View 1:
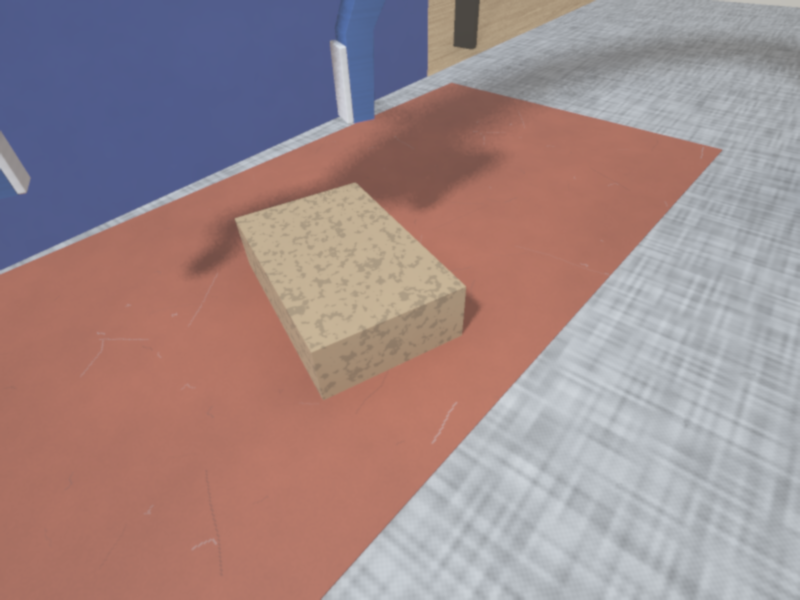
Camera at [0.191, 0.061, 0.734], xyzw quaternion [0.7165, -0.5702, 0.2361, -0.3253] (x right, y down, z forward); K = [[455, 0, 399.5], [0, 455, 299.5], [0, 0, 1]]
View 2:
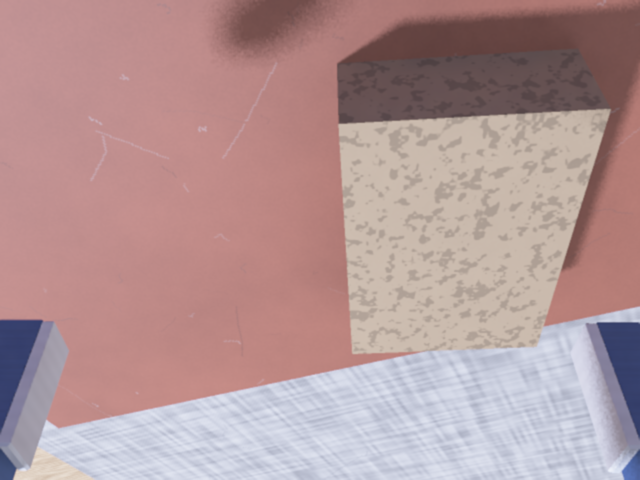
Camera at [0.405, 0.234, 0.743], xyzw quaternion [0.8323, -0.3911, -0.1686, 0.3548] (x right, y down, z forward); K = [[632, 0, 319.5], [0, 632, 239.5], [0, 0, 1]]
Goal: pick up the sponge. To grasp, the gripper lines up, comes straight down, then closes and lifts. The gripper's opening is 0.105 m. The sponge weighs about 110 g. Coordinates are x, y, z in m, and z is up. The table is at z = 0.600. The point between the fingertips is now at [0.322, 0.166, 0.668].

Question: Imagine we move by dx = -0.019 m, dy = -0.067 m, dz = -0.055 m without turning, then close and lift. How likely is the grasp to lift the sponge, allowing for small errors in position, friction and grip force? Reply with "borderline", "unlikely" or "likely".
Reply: likely

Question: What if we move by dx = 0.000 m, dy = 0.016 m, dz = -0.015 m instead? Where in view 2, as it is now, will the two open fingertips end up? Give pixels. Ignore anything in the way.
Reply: [11, 248] and [513, 250]
